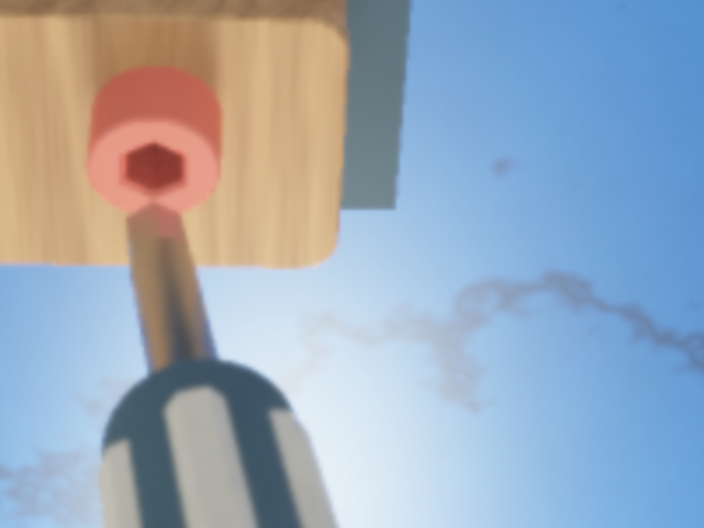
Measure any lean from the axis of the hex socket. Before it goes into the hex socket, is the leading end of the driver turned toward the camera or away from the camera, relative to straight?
away
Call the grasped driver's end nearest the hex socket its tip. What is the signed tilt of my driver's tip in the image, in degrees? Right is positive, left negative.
-6.3°
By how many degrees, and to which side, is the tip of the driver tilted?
6.3° to the left
